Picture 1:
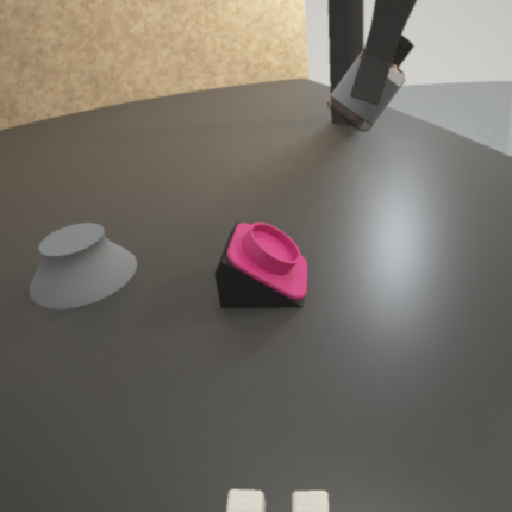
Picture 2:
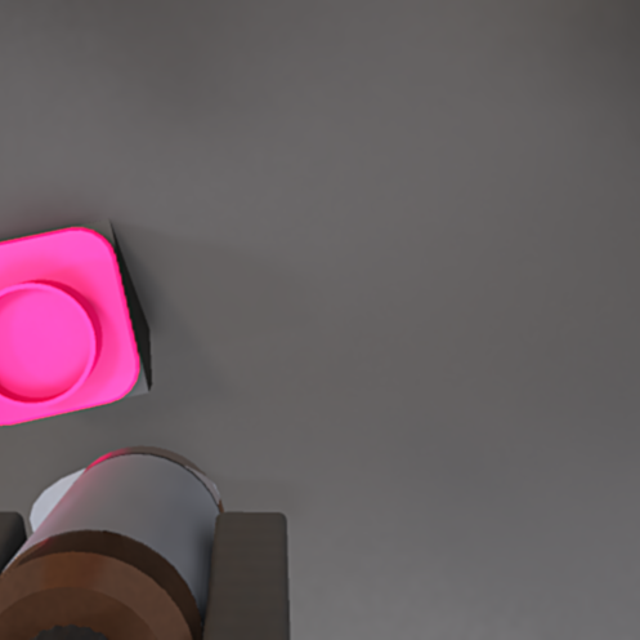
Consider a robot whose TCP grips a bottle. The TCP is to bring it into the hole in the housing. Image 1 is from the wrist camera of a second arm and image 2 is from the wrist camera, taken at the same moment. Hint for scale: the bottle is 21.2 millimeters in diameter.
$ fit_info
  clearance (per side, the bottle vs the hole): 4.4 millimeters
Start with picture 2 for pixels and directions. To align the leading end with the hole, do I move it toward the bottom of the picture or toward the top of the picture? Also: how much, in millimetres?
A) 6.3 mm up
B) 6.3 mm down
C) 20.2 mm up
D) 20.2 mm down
A

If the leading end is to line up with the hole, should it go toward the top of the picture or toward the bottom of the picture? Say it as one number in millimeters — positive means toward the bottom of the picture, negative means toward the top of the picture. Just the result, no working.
-6.3

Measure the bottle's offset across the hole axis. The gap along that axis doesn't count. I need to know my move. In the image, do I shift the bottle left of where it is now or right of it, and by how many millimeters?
Left of it, 39.9 mm

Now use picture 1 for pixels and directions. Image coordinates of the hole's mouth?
(275, 242)

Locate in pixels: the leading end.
(345, 119)

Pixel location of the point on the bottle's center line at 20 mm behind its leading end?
(373, 80)

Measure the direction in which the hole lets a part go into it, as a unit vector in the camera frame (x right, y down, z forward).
[-0.55, 0.74, 0.39]

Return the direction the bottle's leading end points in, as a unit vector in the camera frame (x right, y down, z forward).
[-0.56, 0.77, 0.30]

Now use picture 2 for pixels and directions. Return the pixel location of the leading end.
(147, 518)

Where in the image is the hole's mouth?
(31, 346)

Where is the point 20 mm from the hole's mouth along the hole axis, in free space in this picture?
(4, 364)

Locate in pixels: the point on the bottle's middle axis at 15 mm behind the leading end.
(117, 584)

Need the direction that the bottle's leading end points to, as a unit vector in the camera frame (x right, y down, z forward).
[0.03, -0.06, 1.00]

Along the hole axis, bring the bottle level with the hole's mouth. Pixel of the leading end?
(186, 367)

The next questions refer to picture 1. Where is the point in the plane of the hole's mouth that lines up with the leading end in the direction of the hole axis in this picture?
(243, 264)
